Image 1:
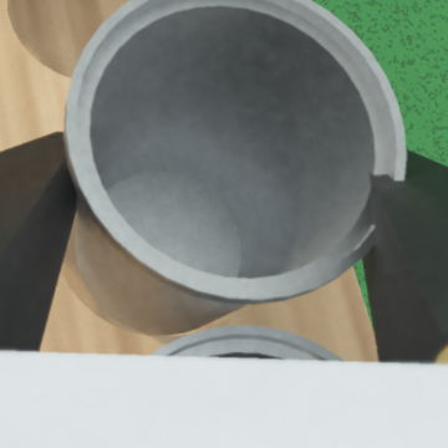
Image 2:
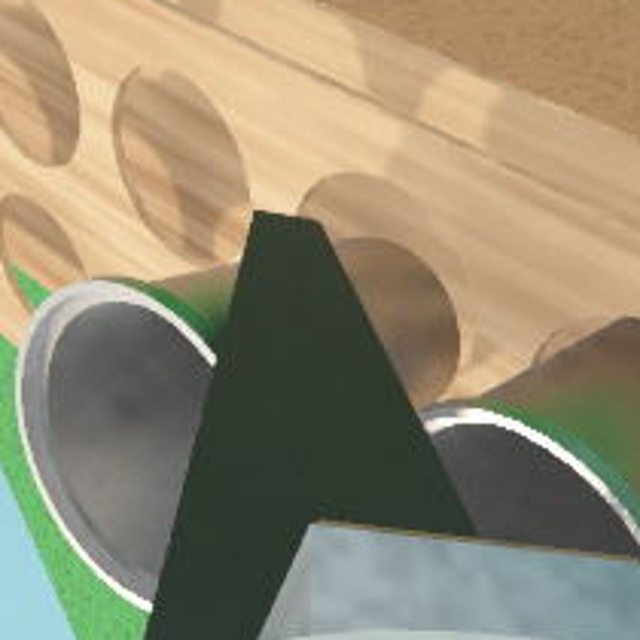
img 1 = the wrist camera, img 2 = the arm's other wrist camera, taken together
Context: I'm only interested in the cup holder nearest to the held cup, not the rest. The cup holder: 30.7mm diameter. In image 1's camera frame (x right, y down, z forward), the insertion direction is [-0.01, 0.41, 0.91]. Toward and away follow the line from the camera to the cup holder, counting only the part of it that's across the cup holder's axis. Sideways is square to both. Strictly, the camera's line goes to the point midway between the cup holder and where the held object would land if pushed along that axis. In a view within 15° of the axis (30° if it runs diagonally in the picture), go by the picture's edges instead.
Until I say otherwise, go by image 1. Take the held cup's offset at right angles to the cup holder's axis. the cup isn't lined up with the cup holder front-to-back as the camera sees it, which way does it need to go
back, away from the camera
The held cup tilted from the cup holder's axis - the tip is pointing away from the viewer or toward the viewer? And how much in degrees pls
Away, 2°
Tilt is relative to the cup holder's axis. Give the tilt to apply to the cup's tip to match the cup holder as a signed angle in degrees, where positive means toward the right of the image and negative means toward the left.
+11°
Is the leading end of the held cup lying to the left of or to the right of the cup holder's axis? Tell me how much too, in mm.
0 mm
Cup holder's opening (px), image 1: [164, 226]
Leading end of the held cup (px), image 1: [162, 248]
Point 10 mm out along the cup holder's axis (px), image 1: [164, 200]
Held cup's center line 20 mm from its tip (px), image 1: [194, 198]
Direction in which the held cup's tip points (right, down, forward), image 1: [-0.20, 0.37, 0.91]
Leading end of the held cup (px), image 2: [379, 327]
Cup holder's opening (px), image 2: [377, 287]
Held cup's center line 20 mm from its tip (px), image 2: [275, 381]
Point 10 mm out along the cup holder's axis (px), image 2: [322, 319]
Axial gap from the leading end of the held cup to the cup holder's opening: 5 mm
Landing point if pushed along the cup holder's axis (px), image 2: [403, 312]
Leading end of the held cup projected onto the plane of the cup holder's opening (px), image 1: [162, 259]
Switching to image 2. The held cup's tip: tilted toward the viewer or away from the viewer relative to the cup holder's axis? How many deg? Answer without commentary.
Away, 11°
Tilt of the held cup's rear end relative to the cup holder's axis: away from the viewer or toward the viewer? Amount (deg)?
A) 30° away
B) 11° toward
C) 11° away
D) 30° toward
B
